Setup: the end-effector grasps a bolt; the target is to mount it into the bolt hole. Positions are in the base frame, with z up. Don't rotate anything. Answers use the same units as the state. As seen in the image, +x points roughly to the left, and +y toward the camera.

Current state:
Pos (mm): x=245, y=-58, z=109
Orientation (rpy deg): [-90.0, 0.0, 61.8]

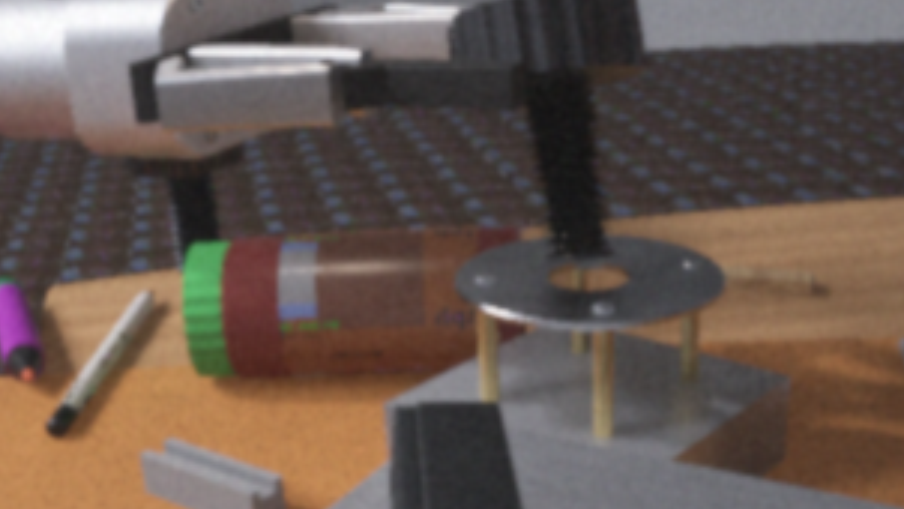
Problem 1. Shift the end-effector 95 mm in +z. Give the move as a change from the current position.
x=0, y=0, z=95
